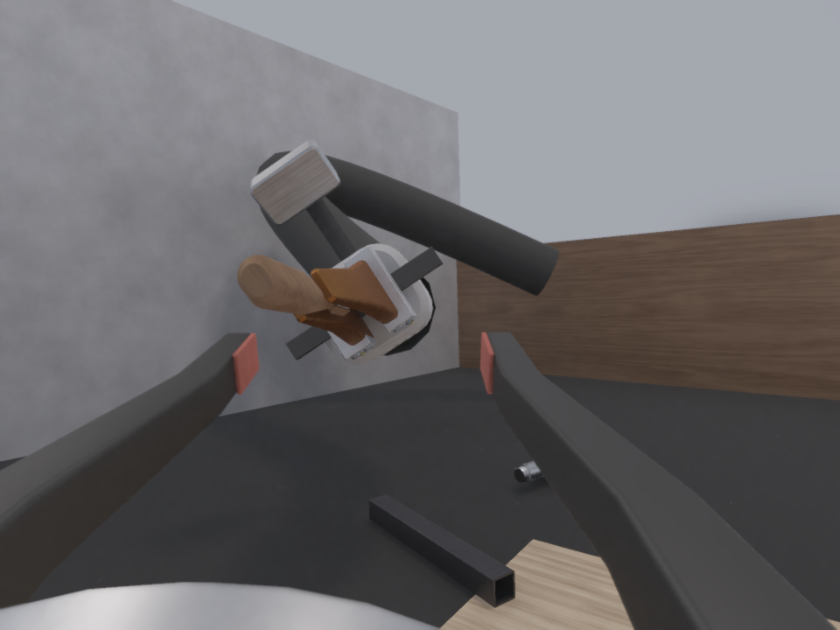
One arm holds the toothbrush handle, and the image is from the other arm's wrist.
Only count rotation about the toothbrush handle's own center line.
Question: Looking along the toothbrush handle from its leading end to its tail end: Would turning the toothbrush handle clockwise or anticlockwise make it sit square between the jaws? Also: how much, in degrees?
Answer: 6° clockwise
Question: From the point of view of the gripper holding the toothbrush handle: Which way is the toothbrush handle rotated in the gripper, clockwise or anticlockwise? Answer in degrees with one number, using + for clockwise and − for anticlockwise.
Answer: 6
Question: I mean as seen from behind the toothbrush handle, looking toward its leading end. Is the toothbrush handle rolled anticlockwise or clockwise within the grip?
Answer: clockwise
